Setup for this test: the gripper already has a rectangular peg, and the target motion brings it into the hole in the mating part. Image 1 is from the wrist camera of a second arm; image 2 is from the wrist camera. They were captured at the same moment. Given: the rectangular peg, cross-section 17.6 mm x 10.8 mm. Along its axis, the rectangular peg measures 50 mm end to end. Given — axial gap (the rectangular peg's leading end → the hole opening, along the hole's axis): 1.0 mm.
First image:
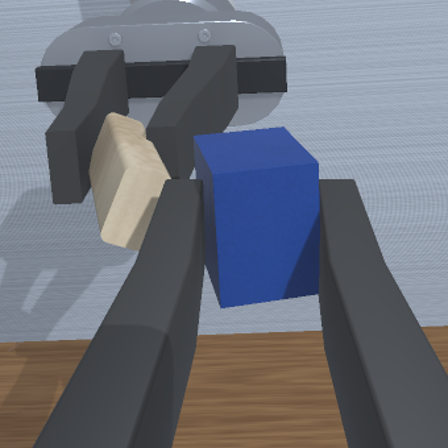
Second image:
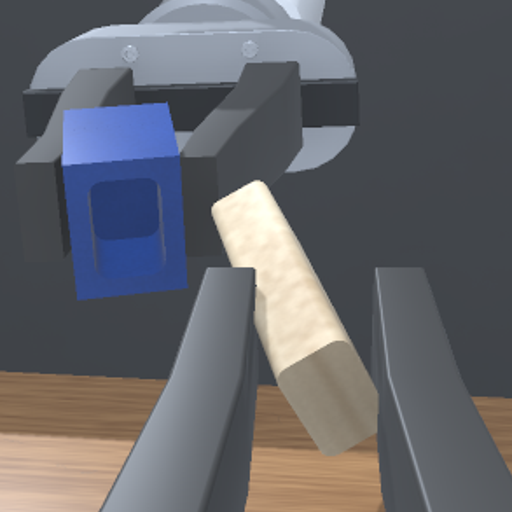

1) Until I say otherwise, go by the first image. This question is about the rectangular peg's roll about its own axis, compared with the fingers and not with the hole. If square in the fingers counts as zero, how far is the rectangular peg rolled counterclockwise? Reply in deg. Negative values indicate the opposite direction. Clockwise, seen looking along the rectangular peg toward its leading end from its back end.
26
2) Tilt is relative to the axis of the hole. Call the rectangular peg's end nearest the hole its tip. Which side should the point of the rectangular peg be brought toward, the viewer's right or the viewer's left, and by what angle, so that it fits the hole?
The viewer's left, 3°
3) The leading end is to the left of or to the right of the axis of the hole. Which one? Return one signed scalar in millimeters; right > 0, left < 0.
-22.2
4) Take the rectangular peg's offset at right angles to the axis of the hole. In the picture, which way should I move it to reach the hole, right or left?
right
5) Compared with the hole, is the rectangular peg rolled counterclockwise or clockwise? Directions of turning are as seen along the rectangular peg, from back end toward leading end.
Counterclockwise
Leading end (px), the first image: (137,209)
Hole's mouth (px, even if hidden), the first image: (241,189)
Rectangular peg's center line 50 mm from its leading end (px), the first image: (115,146)
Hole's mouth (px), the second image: (127,229)
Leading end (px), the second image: (256,229)
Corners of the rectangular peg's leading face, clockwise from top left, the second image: (207,207), (261,176), (304,250), (252,280)
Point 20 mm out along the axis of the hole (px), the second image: (133,288)
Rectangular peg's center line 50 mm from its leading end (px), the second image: (334,399)
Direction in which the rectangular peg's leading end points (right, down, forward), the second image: [-0.27, -0.41, 0.87]
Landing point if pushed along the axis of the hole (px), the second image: (255,227)
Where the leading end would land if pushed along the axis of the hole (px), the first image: (137,211)
